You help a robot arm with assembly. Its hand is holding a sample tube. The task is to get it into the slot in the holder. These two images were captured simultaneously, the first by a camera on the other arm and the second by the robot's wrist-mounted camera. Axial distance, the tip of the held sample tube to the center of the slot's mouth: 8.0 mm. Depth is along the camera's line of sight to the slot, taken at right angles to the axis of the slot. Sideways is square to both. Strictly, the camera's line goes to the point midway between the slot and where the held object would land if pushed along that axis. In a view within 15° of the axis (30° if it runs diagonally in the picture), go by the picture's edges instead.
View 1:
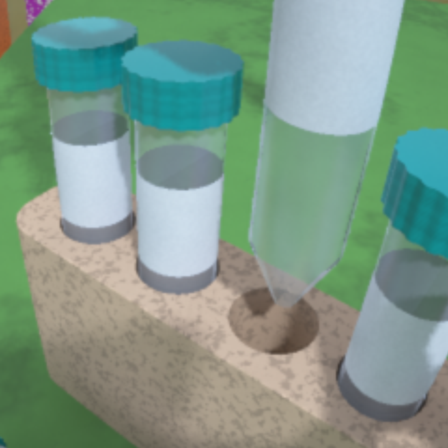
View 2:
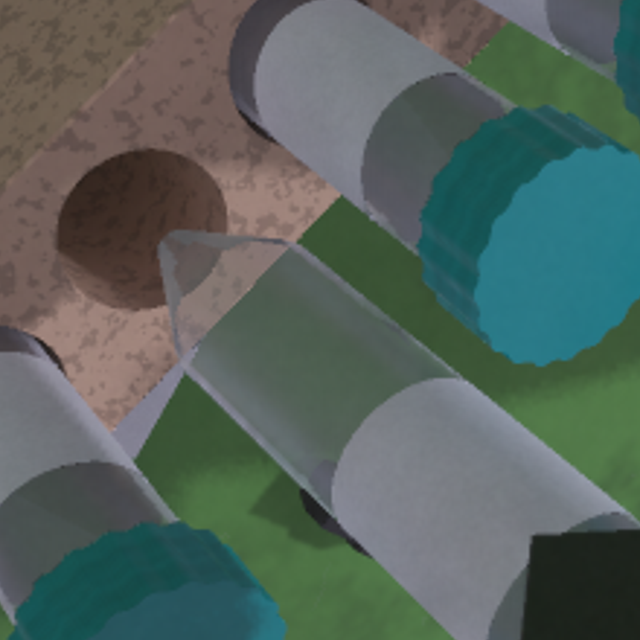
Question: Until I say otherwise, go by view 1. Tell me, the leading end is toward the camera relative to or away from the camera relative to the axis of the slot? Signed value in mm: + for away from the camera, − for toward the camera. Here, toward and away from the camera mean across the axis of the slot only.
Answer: -0.3
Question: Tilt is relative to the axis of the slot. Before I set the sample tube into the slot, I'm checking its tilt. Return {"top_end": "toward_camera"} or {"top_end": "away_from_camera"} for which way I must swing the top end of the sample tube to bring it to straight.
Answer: {"top_end": "away_from_camera"}
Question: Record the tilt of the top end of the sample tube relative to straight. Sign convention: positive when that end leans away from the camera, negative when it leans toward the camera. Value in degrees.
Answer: -4°
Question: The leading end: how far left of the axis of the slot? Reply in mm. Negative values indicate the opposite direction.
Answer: -1.6
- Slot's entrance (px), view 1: (274, 319)
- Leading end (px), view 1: (284, 299)
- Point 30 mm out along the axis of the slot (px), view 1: (291, 226)
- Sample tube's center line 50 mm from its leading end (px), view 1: (319, 122)
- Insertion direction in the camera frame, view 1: [-0.01, 0.74, 0.67]
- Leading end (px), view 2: (177, 248)
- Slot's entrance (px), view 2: (145, 232)
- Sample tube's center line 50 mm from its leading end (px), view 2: (394, 443)
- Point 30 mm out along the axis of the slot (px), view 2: (248, 337)
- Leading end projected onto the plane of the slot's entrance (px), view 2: (151, 222)
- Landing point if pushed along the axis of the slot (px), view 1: (279, 321)
